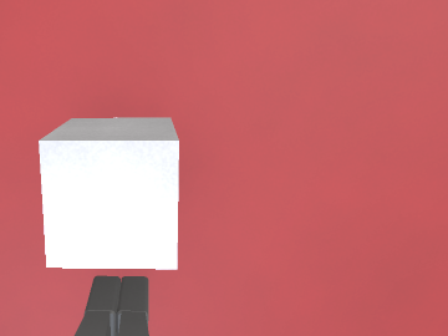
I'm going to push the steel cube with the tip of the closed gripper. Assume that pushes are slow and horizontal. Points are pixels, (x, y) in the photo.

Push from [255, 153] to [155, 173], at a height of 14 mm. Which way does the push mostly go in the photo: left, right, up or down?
left

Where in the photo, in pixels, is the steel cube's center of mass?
[117, 182]

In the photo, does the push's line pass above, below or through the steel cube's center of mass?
Through it

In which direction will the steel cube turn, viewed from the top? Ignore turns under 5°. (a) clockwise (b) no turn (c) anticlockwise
b
